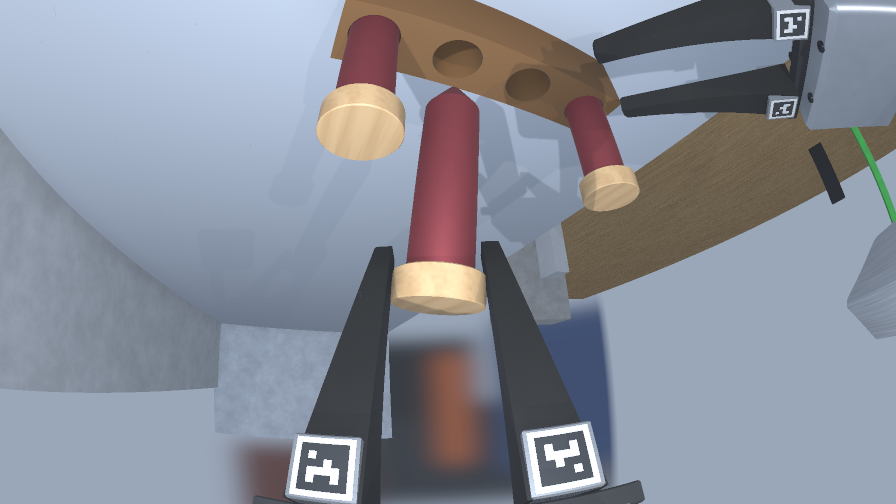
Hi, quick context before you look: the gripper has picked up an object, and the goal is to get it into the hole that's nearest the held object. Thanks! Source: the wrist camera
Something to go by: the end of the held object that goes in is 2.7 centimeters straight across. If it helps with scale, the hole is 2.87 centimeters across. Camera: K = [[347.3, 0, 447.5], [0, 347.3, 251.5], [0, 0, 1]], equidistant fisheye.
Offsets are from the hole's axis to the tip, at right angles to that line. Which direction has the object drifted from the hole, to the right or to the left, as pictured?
It has drifted to the left.

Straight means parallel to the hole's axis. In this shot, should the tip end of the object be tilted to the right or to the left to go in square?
It should be tilted to the left.

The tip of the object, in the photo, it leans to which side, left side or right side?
right

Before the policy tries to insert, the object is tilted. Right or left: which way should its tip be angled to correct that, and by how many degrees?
Left, 6.5 degrees
